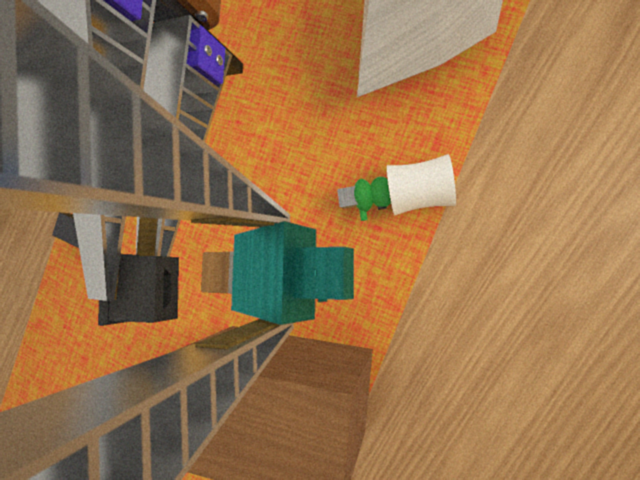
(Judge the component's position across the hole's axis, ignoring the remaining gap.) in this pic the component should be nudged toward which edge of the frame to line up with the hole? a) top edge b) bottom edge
b

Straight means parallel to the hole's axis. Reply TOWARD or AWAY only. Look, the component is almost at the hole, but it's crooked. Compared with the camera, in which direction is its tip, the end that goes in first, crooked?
AWAY

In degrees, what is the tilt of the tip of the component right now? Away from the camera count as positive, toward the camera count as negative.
+8°

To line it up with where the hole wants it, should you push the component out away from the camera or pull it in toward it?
Pull in
